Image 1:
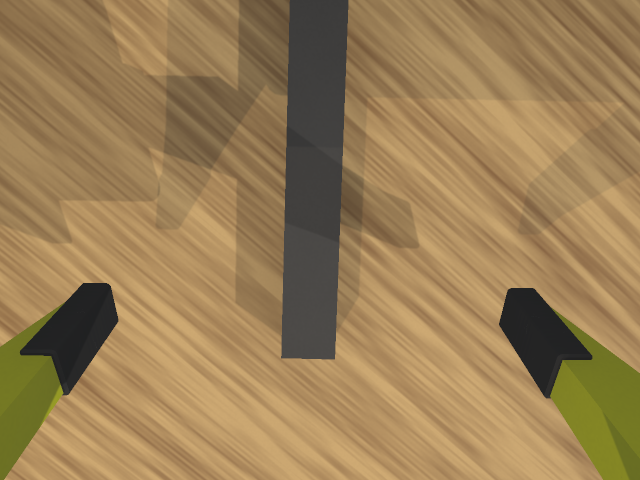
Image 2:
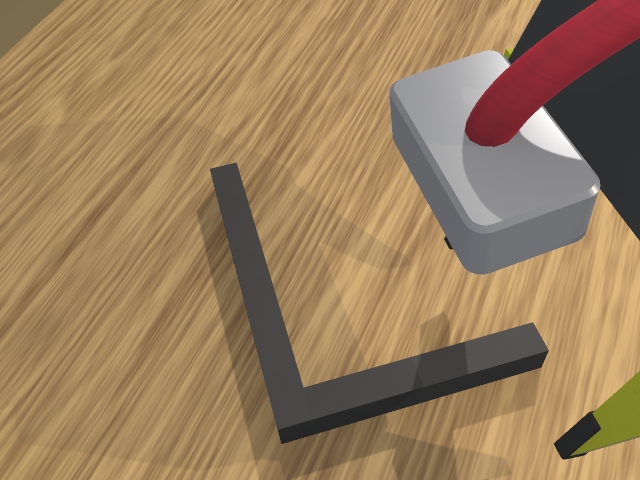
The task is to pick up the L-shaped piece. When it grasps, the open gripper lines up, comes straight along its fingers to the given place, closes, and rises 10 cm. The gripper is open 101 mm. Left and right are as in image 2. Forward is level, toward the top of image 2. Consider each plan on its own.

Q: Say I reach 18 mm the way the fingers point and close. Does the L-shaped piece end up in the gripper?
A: Yes.

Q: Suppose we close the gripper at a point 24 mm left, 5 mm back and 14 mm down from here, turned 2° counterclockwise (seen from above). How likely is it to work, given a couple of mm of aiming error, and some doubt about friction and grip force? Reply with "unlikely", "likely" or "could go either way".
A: likely

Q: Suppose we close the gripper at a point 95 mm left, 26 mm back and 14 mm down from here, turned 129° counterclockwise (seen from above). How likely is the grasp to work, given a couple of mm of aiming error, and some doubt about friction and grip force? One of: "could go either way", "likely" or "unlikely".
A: likely
